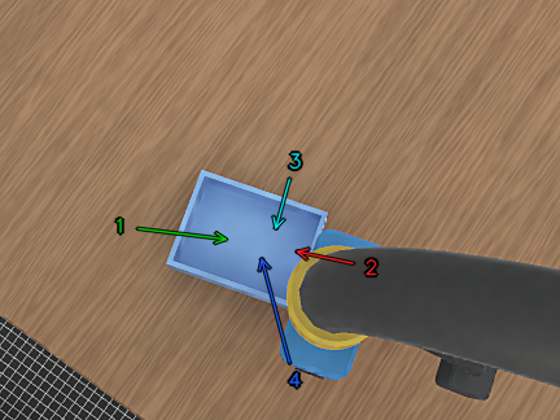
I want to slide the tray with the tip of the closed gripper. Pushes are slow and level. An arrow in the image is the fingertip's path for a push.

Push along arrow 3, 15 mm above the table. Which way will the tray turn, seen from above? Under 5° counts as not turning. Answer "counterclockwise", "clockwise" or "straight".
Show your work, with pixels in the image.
The push goes from [289, 178] to [275, 228].
In the image, it goes mostly down.
The center of mass is at [248, 241].
The push's line passes right of the center of mass.
Pushing down, right of the center of mass, turns it clockwise.
Answer: clockwise
